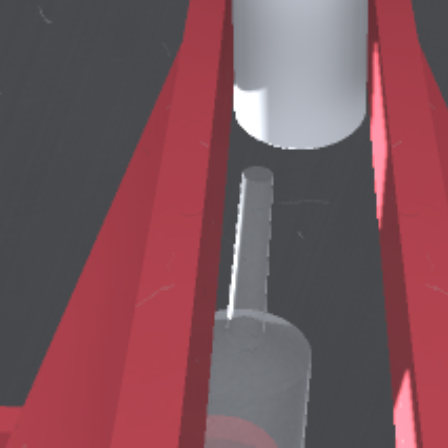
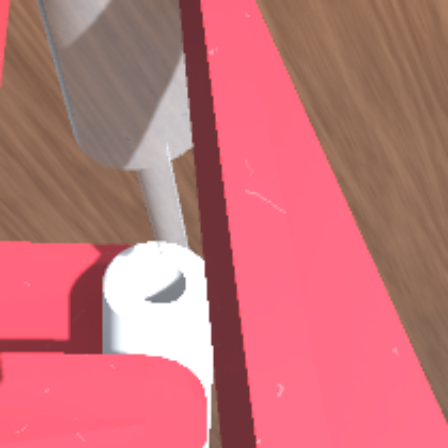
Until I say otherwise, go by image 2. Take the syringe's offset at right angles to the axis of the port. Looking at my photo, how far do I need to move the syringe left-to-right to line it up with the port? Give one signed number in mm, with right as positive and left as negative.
-1.8 mm
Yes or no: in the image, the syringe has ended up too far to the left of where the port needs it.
No
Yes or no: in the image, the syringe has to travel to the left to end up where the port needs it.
Yes
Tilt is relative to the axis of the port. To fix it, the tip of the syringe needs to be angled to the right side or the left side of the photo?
It needs to be angled to the left side.
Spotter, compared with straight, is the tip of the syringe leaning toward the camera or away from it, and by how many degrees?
Away from the camera, 6°
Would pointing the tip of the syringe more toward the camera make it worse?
No
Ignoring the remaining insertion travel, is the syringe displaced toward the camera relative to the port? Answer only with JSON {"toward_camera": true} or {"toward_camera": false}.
{"toward_camera": true}
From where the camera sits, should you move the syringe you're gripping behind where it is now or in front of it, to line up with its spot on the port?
Behind
